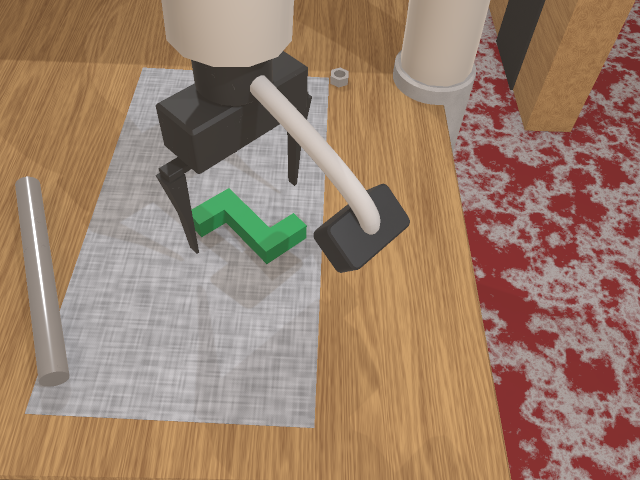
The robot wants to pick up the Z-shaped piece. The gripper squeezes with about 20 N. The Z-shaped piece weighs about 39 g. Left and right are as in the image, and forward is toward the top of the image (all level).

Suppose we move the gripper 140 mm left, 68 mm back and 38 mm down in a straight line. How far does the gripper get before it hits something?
About 48 mm
